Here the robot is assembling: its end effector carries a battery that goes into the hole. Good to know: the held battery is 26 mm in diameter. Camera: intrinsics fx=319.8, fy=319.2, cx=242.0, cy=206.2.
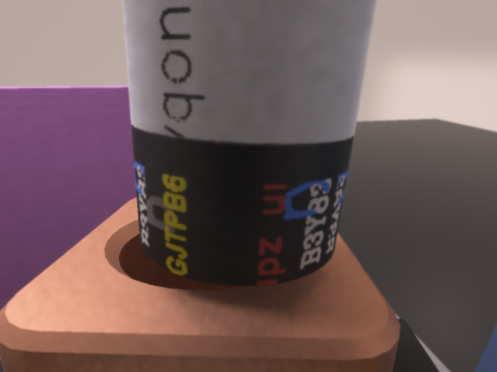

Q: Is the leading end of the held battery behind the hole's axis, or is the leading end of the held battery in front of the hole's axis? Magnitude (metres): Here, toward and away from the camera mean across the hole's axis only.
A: in front, 0.0049 m

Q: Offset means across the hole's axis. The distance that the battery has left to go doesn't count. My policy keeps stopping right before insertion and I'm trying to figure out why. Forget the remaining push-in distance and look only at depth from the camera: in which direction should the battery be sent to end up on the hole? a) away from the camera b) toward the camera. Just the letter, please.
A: a

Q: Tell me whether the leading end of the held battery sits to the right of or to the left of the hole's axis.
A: right

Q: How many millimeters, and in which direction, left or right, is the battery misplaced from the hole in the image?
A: 4.3 mm, right

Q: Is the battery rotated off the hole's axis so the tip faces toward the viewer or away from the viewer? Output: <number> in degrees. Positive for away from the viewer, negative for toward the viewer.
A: 3.0

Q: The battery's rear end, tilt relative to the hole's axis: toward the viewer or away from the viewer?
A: toward

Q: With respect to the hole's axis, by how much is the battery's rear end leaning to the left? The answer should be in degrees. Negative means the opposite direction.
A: -1.4

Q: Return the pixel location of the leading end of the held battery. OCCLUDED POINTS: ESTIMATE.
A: (238, 233)

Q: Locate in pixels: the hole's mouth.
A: (208, 236)

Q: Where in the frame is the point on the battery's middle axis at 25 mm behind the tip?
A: (247, 30)

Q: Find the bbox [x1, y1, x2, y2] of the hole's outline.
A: [117, 209, 295, 281]

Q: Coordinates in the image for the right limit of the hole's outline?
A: (293, 236)

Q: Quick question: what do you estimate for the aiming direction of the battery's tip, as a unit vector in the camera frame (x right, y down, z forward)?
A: [-0.05, 0.93, 0.35]

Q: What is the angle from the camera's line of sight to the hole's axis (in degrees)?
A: 66.8°

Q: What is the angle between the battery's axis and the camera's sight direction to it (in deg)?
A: 64.4°

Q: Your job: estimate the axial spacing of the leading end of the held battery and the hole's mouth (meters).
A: 0.0026 m

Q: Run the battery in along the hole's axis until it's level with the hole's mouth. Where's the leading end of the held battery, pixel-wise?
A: (237, 250)

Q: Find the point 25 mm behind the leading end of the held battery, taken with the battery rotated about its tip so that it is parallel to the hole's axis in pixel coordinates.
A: (241, 32)

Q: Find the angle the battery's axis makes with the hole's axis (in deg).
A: 3.3°
